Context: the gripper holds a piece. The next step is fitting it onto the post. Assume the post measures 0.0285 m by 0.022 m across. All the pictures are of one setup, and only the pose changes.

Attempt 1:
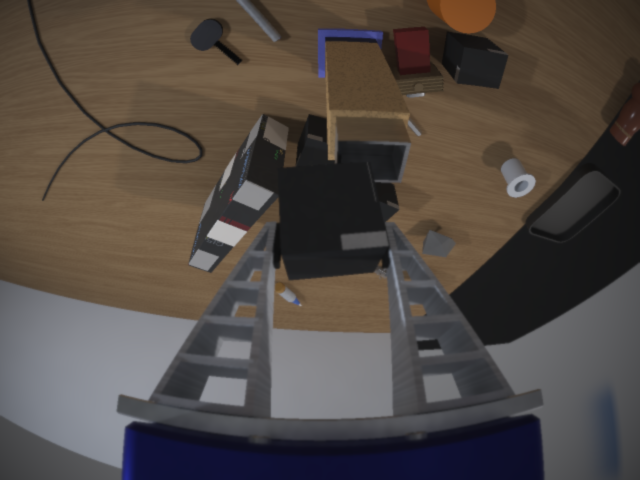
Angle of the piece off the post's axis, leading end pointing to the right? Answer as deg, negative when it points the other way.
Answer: -4
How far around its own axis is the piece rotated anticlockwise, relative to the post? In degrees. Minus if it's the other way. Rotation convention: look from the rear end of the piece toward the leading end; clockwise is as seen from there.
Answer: 0
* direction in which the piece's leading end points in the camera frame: [-0.10, -0.91, 0.41]

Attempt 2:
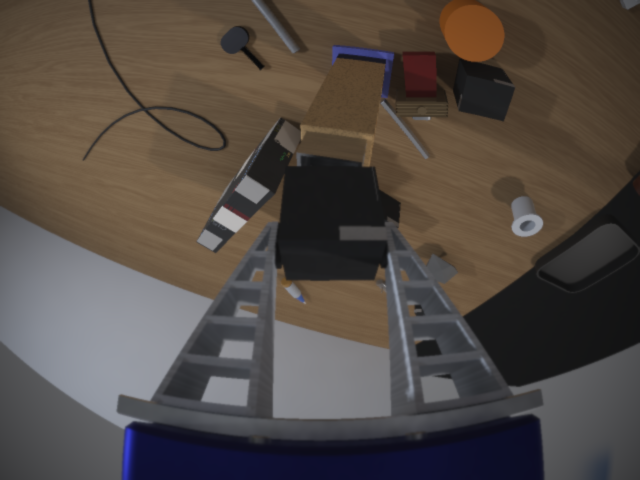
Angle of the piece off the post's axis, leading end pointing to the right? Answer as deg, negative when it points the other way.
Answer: -13
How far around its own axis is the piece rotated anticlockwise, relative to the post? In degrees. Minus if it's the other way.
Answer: 0
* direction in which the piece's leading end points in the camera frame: [0.00, -0.83, 0.56]

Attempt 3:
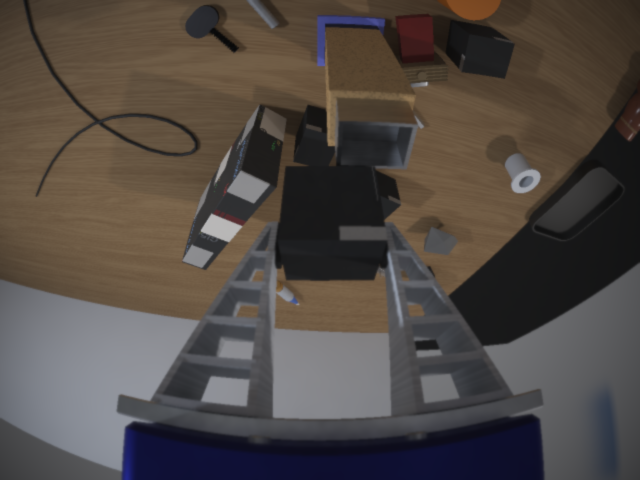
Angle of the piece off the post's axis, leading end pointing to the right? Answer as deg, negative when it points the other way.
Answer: 0
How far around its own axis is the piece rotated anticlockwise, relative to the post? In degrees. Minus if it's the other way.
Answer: 0
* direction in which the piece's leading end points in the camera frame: [0.00, -0.83, 0.56]

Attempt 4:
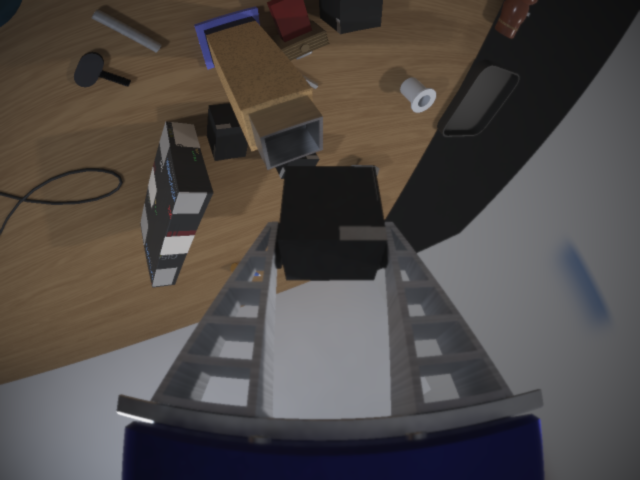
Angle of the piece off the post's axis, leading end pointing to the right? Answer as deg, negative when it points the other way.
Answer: 21
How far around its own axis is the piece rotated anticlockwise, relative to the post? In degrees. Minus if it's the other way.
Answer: -2
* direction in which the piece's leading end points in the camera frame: [0.00, -0.83, 0.56]

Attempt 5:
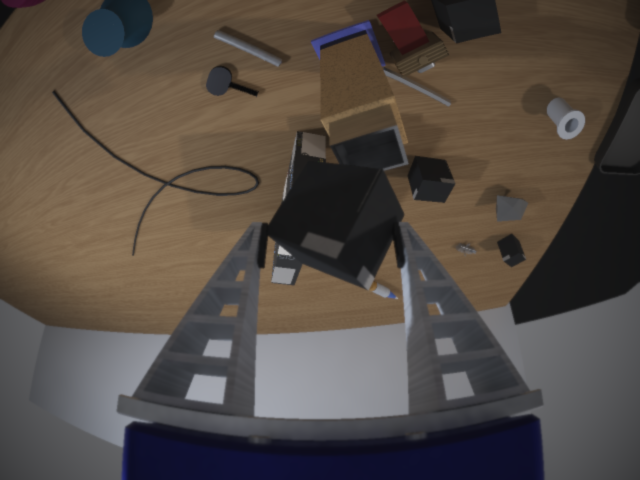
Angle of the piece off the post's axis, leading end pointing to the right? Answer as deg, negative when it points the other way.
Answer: 31
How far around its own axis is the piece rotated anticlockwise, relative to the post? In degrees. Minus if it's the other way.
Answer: 4
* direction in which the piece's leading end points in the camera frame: [0.47, -0.85, 0.24]
